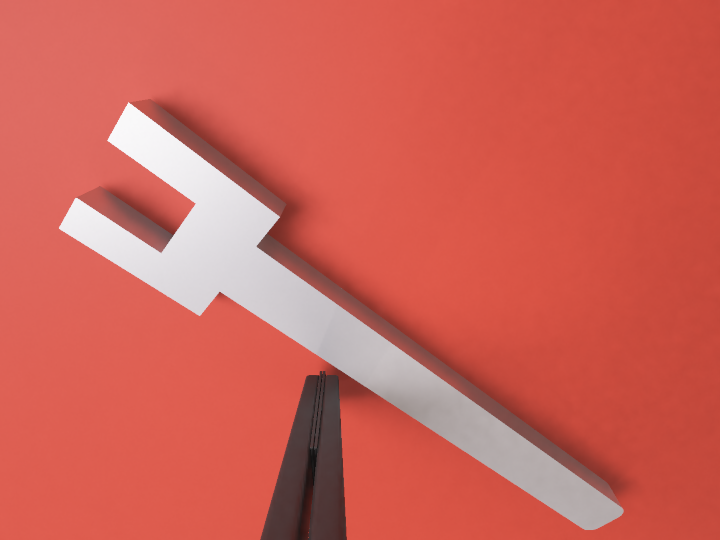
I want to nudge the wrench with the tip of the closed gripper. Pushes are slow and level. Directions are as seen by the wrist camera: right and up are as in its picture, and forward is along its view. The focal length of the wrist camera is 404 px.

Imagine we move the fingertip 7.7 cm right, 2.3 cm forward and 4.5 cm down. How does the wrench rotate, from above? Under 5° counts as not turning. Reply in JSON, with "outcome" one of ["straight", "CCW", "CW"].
{"outcome": "straight"}
